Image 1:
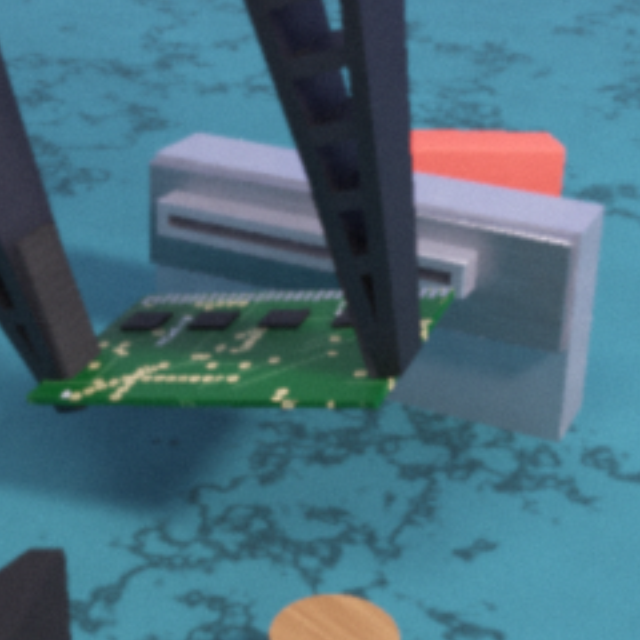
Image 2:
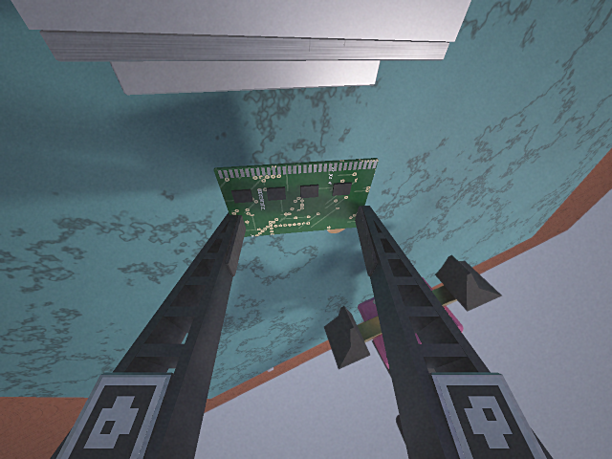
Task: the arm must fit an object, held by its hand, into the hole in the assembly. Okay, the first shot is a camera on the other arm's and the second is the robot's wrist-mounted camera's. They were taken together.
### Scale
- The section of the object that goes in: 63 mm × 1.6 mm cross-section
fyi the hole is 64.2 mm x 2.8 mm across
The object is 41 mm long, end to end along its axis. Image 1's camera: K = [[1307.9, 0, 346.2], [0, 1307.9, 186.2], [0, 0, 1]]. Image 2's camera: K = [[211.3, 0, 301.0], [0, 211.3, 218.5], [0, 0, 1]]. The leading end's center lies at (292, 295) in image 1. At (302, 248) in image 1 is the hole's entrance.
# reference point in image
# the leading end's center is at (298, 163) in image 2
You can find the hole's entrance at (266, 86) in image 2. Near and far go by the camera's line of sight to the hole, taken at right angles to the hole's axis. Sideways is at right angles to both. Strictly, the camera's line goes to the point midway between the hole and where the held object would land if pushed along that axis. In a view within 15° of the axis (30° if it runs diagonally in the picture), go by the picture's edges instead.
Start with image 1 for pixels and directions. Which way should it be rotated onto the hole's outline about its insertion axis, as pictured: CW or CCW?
CW
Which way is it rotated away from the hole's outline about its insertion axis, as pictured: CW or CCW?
CCW
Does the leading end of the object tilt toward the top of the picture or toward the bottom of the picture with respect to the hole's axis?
Up
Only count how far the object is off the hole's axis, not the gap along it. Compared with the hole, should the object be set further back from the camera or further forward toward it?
Further back
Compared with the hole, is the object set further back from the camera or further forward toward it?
Further forward
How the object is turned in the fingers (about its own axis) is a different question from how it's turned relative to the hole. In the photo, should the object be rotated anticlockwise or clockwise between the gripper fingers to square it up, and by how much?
It should be rotated 6.4° anticlockwise between the fingers.
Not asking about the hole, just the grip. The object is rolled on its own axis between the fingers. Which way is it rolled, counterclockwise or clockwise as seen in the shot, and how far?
Clockwise, 6.4°
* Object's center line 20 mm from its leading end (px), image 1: (246, 343)
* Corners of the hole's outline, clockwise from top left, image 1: (167, 213), (451, 272), (450, 285), (167, 225)
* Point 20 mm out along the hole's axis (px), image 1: (257, 281)
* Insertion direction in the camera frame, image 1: [0.41, -0.28, 0.87]
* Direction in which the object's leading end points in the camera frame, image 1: [0.36, -0.34, 0.87]
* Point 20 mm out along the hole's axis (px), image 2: (270, 151)
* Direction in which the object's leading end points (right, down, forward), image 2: [0.00, -0.68, -0.73]
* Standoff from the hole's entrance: 25.3 mm
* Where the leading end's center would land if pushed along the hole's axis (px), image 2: (300, 86)
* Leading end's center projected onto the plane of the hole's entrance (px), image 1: (348, 251)
